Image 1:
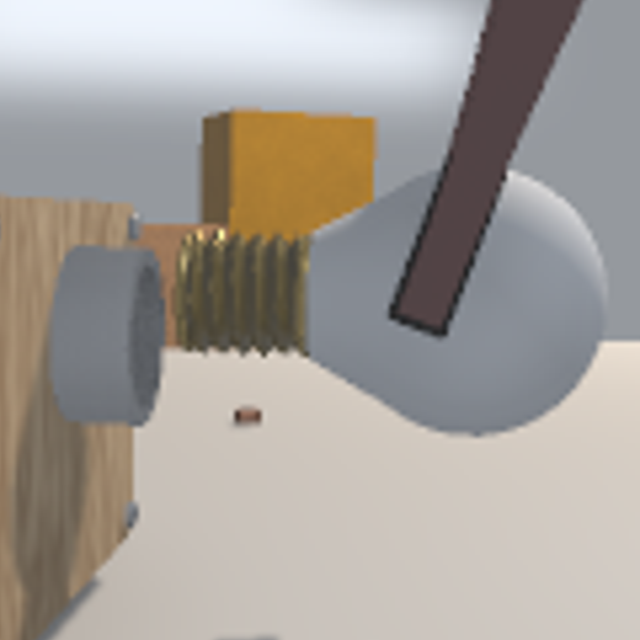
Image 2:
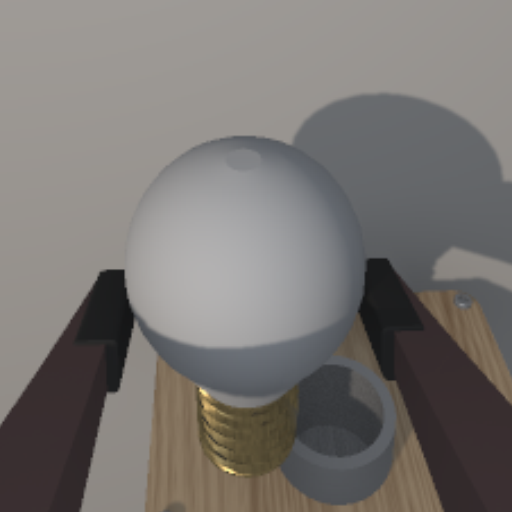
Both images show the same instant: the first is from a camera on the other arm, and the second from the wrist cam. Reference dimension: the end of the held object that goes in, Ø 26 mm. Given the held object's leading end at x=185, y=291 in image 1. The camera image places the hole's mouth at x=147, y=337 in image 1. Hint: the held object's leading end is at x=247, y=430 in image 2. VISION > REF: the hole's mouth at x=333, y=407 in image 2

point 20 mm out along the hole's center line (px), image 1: x=253, y=341
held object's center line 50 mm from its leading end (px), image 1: x=431, y=299
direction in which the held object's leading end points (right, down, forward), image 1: [-1.00, -0.03, 0.09]
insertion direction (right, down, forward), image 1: [-1.00, -0.03, 0.08]
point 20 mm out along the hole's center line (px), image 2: x=335, y=354
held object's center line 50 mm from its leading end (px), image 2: x=245, y=284
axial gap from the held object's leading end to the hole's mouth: 2.8 mm
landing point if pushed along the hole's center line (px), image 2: x=247, y=437
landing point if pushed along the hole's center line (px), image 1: x=172, y=291
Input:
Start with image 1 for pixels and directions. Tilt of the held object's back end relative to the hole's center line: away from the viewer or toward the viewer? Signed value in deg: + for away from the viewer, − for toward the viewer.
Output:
0
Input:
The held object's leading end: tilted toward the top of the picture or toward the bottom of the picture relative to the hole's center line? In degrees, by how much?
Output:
0°
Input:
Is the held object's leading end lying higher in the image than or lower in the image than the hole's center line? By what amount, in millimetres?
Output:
higher, 9.1 mm
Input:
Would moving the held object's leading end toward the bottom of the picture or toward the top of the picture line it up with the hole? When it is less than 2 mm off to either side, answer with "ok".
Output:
down
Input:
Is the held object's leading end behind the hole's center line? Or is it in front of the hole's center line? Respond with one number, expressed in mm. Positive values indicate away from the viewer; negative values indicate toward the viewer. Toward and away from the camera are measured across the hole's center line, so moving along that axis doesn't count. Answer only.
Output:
23.0
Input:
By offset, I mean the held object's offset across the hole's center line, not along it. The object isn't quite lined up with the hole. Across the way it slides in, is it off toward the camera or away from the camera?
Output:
away
